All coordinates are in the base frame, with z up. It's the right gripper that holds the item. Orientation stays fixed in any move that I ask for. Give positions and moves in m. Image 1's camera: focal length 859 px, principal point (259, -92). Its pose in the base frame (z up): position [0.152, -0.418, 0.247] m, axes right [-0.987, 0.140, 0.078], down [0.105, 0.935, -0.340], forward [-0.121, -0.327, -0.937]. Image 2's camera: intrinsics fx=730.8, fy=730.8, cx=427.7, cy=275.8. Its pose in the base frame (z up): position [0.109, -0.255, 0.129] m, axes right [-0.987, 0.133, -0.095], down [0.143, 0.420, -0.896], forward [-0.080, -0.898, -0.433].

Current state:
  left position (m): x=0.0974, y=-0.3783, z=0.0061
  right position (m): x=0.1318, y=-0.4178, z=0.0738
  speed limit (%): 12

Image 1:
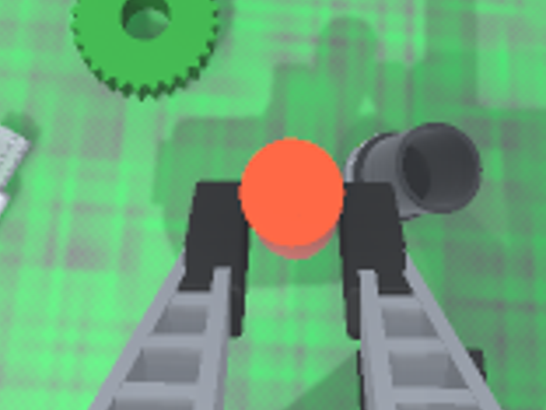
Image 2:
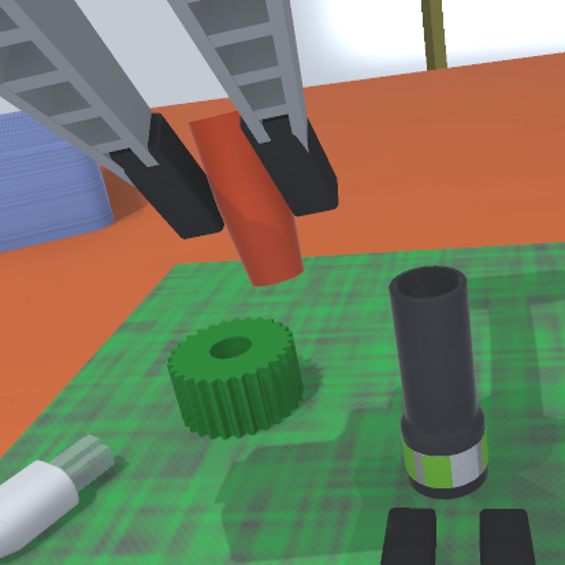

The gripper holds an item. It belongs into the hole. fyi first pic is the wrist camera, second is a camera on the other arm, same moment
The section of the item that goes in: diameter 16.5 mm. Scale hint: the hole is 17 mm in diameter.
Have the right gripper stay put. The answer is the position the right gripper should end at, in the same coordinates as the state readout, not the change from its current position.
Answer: x=0.1318, y=-0.4178, z=0.0738
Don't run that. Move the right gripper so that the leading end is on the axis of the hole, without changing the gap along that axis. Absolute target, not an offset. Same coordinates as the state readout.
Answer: x=0.0962, y=-0.4257, z=0.0738
